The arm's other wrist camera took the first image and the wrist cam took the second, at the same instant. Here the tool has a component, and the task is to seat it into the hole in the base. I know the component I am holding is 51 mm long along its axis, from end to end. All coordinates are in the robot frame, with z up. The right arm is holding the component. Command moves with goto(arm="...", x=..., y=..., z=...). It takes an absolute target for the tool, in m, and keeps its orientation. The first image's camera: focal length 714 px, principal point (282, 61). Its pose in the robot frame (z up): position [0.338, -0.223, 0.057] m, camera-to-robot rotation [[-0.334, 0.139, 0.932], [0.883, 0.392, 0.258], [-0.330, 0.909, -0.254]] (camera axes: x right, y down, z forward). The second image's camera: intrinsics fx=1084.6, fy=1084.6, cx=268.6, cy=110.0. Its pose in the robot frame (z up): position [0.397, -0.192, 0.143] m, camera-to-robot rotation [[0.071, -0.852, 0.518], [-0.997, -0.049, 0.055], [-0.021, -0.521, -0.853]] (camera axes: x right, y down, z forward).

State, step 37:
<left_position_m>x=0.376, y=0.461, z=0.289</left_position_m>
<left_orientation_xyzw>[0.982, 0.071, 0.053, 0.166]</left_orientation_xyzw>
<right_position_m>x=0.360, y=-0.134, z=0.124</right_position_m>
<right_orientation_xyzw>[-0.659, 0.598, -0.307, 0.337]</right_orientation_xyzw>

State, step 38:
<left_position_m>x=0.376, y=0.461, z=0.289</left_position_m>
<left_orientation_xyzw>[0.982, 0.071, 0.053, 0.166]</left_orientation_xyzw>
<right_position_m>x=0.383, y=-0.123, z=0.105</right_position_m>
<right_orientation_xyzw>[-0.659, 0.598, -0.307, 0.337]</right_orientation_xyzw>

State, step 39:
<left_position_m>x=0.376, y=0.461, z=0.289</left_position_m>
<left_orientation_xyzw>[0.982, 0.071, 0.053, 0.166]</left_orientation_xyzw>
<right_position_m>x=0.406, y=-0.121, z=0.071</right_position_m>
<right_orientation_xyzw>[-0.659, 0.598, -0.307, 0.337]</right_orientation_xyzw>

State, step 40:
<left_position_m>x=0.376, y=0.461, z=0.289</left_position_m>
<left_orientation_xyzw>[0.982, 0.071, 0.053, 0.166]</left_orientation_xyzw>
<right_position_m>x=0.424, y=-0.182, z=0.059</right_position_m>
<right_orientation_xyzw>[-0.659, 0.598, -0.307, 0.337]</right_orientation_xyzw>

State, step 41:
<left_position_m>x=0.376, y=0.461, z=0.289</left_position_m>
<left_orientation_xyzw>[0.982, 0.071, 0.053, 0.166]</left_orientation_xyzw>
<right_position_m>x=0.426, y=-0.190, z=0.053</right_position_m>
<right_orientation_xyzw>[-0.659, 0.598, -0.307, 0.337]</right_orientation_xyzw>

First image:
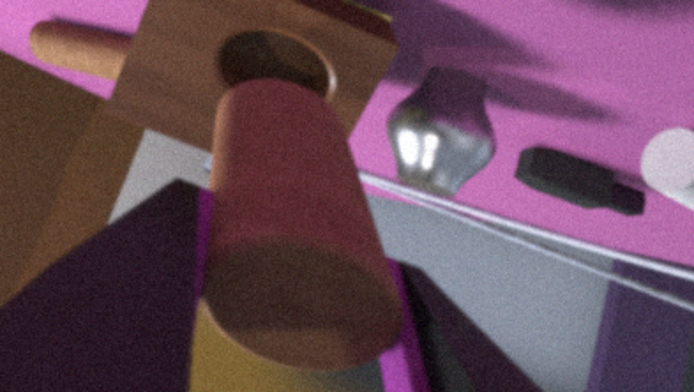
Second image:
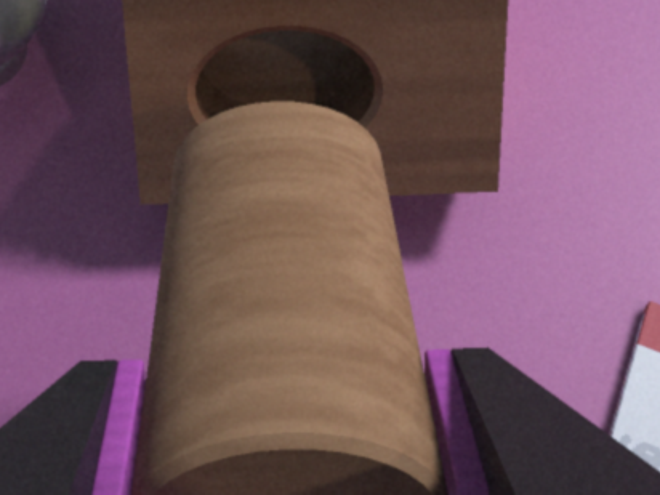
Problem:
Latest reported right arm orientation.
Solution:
[-0.659, 0.598, -0.307, 0.337]

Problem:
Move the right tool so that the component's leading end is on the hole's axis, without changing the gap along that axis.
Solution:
goto(arm="right", x=0.426, y=-0.191, z=0.053)

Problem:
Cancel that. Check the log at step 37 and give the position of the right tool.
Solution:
x=0.360, y=-0.134, z=0.124
